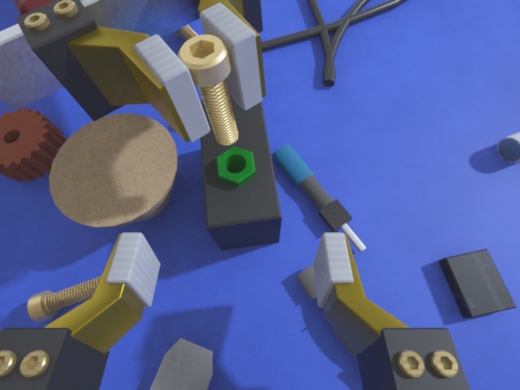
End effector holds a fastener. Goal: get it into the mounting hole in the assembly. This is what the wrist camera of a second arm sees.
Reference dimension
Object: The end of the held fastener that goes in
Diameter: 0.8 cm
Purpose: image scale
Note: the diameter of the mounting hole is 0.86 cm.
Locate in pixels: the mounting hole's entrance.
(235,163)
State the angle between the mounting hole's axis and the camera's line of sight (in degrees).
29
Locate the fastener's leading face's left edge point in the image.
(216,139)
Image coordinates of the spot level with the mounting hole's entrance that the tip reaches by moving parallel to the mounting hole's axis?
(232,160)
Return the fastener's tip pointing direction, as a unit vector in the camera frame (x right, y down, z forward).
[0.09, 0.45, 0.89]
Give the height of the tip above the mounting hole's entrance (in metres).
0.0163
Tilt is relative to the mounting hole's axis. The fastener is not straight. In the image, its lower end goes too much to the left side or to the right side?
right
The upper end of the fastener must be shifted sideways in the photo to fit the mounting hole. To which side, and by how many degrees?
Right, 2°
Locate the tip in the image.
(227,137)
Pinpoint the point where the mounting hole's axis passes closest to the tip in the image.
(230,141)
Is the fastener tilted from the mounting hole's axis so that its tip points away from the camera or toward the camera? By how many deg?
5° toward
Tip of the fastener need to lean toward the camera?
No
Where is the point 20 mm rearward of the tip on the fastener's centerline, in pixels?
(214,94)
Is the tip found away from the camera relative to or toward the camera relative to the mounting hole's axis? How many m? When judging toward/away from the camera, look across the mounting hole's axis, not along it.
0.0019 m away
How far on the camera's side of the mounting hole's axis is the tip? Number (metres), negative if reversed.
-0.0019
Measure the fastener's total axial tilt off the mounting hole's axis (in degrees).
5
